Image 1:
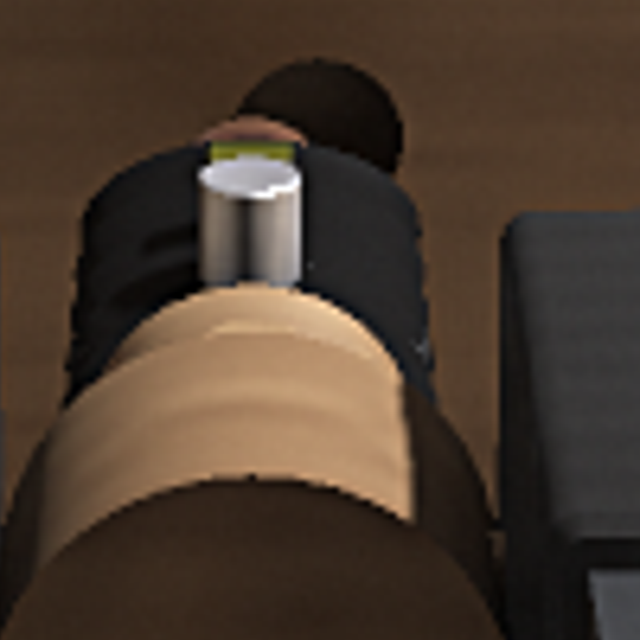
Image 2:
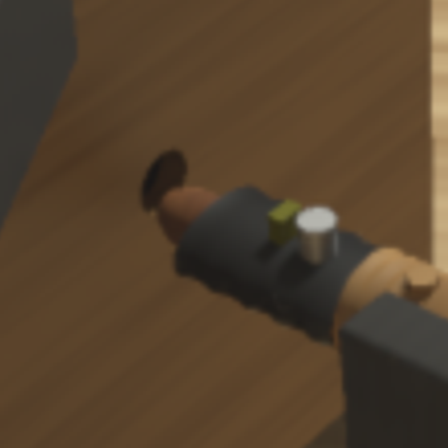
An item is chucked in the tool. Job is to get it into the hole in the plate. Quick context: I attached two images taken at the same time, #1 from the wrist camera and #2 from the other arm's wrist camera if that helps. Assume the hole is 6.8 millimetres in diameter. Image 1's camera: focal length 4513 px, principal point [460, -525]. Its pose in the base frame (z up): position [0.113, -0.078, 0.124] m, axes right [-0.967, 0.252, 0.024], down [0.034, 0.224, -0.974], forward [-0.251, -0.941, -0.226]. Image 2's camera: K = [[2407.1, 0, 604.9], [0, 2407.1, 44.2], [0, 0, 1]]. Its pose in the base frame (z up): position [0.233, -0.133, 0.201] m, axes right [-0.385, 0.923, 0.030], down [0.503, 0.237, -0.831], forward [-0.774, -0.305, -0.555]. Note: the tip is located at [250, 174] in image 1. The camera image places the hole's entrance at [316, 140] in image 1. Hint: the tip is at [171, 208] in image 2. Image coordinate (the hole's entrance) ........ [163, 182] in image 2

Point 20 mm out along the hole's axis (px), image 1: [344, 351]
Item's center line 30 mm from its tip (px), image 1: [250, 508]
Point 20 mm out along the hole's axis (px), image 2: [326, 255]
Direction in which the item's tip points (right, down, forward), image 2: [-0.82, -0.32, 0.47]
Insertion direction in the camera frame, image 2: [-0.84, -0.32, 0.44]
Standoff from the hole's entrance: 3.4 mm
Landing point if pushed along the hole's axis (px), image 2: [144, 196]
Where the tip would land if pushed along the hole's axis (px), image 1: [247, 142]

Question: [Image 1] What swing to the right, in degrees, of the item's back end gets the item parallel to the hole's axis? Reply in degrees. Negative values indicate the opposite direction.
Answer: 2

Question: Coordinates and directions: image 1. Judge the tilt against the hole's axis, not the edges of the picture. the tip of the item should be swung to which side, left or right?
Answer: left

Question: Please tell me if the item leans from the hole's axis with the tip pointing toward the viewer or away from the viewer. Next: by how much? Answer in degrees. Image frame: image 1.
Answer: Away, 1 degree
